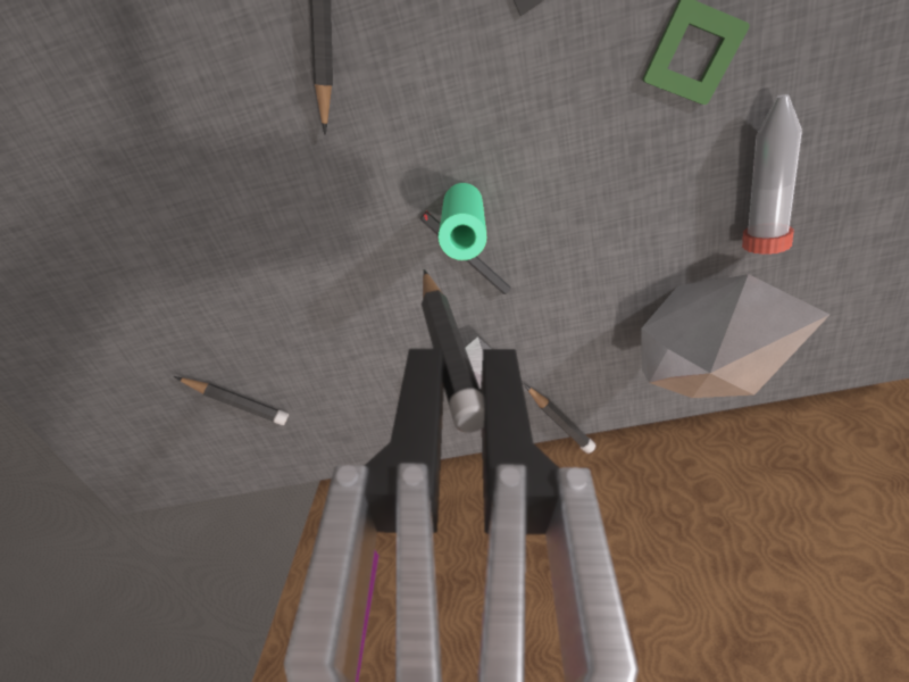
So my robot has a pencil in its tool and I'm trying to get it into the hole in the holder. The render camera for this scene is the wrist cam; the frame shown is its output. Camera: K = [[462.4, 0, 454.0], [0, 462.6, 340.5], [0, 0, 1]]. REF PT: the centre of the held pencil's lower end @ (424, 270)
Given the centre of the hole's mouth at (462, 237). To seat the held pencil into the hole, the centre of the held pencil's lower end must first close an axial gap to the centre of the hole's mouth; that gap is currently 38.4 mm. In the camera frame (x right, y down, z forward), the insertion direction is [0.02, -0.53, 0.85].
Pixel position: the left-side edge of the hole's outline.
(449, 236)
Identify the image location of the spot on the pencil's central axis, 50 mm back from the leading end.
(447, 341)
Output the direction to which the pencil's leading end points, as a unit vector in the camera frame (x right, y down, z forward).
[-0.20, -0.59, 0.78]
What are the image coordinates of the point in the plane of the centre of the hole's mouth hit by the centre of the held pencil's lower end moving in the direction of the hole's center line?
(430, 238)
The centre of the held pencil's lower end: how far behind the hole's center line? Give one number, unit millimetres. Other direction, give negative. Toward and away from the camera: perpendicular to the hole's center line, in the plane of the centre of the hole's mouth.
+2
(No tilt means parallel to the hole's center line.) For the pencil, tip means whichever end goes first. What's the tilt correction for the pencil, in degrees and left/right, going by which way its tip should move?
13° right
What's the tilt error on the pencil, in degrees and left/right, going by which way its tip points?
13° left
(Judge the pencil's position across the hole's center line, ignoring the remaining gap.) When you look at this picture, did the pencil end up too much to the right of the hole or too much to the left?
left
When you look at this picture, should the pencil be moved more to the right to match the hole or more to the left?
right
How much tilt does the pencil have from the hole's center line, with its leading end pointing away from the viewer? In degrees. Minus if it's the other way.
-4
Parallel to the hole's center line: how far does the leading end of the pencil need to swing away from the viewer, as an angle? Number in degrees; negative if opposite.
+4
